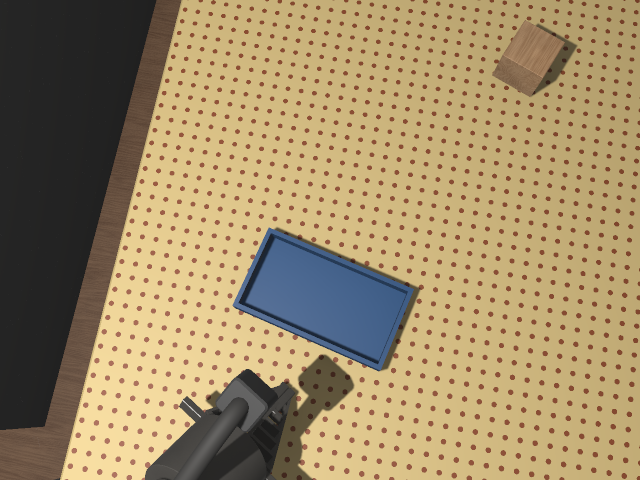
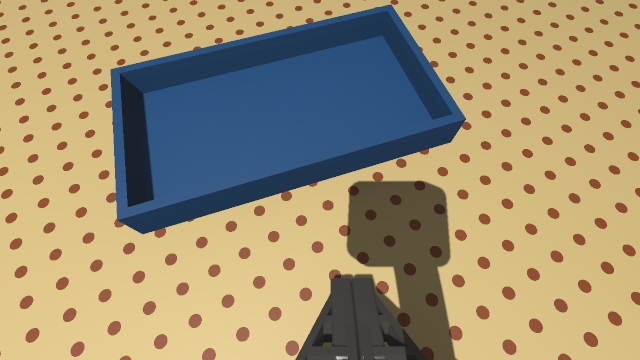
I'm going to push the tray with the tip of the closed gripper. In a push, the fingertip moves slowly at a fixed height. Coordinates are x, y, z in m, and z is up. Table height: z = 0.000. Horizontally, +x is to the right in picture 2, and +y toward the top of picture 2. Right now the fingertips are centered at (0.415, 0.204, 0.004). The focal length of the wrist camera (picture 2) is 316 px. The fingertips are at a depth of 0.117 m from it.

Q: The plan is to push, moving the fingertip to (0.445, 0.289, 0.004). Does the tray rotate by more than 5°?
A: Yes.
